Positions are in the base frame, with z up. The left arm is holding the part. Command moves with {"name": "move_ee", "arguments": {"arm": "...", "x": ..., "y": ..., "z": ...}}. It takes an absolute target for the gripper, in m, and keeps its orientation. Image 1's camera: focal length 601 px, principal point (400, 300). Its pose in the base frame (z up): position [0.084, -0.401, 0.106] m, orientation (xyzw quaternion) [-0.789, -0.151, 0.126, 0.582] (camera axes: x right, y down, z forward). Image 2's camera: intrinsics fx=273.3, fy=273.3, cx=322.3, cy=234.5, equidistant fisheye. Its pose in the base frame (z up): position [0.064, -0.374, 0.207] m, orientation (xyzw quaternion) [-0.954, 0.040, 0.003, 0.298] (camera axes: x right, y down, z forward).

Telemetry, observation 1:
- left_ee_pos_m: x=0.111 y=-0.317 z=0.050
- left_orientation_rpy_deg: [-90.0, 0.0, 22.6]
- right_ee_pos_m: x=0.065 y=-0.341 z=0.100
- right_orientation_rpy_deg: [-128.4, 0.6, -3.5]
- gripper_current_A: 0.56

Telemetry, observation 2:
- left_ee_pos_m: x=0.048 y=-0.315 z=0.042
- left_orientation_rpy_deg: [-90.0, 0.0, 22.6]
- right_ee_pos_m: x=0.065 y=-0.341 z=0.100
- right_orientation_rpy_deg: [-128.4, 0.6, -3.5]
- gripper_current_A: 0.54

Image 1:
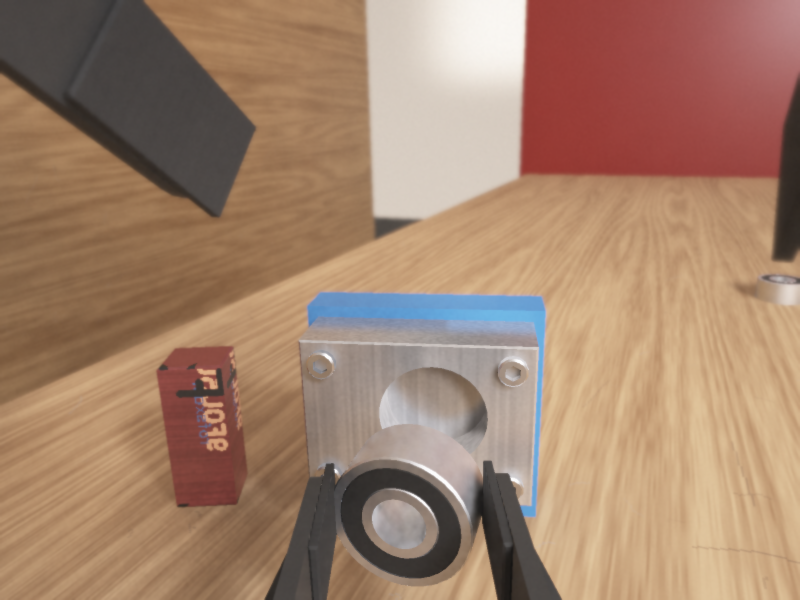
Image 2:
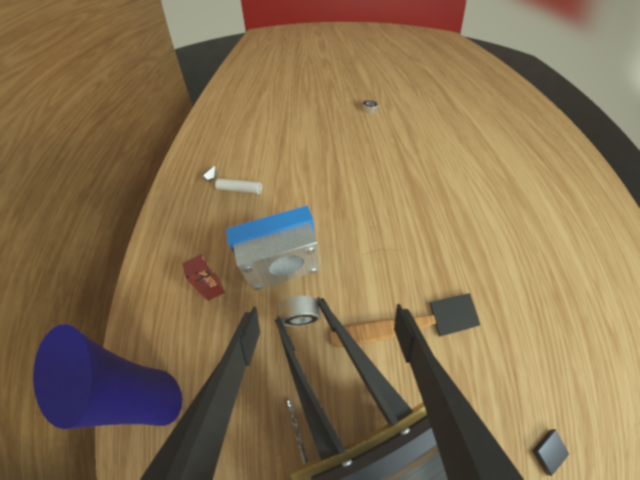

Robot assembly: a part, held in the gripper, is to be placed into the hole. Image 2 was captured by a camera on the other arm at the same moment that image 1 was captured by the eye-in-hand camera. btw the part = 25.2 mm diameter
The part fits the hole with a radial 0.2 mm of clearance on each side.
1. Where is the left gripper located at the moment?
x=0.048 y=-0.315 z=0.042

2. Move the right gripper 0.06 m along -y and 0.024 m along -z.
{"name": "move_ee", "arguments": {"arm": "right", "x": 0.065, "y": -0.401, "z": 0.076}}
